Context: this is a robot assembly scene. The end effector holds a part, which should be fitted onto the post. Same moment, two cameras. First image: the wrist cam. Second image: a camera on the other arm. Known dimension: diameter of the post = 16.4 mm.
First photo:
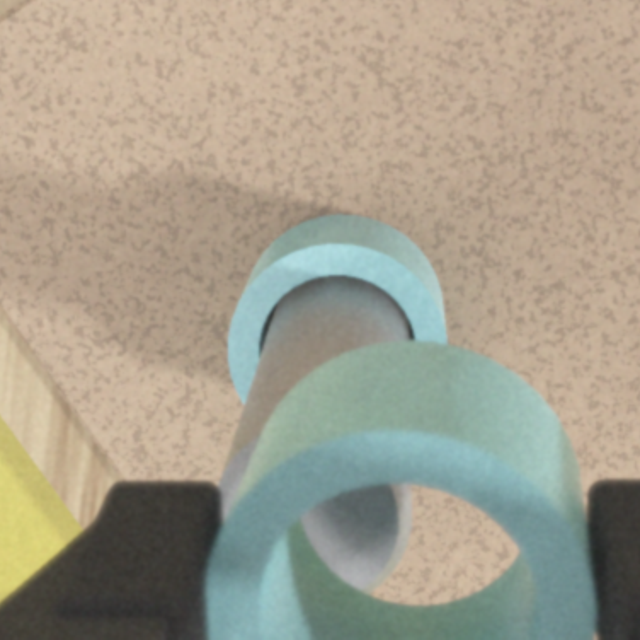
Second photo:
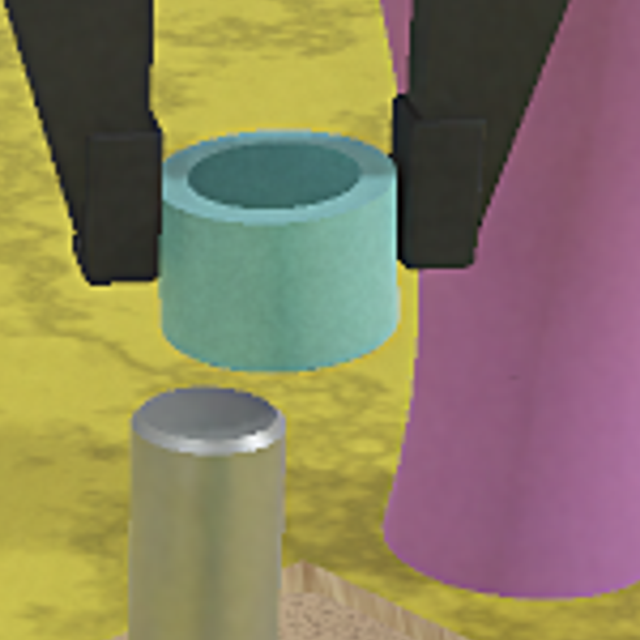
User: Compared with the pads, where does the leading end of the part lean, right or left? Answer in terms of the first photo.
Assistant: right
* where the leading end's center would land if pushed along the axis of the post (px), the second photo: (276, 389)
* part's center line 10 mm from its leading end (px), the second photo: (276, 235)
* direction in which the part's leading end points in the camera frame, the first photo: [0.07, -0.23, 0.97]
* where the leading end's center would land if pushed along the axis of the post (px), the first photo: (414, 458)
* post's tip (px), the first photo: (311, 522)
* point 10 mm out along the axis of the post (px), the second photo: (211, 324)
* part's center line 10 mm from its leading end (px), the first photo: (406, 561)
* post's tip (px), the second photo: (208, 413)
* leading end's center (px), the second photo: (278, 322)
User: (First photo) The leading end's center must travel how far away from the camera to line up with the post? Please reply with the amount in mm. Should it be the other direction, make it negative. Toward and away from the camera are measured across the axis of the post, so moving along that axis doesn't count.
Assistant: 6.0
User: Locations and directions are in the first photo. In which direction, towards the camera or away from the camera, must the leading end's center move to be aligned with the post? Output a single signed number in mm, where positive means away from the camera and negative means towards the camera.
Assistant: 6.0
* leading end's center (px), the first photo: (415, 496)
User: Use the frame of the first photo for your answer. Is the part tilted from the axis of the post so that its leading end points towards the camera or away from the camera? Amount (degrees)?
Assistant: 3.3 degrees towards
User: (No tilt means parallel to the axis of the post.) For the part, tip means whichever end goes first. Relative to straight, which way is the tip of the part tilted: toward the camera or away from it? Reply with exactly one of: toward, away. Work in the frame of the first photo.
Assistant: toward
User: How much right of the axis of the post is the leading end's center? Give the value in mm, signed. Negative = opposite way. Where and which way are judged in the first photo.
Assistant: 8.0
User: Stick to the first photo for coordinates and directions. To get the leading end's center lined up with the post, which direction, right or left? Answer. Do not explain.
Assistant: left
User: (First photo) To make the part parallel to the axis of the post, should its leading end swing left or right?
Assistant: left
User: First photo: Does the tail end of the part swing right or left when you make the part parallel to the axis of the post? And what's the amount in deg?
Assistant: 4.1 degrees right
